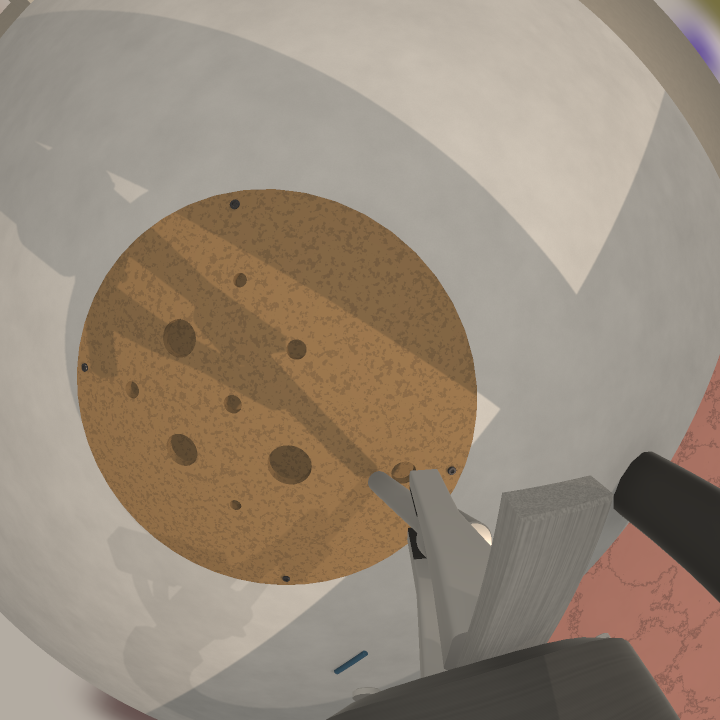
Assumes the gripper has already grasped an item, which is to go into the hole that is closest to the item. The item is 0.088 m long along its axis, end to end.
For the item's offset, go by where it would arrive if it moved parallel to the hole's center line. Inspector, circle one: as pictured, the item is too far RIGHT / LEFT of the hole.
Left
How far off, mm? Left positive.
14.9 mm
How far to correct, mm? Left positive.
-14.9 mm
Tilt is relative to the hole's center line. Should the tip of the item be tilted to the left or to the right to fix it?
The tip should be tilted to the right.
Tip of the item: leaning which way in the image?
Left
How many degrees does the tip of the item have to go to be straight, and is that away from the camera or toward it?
10°, toward the camera
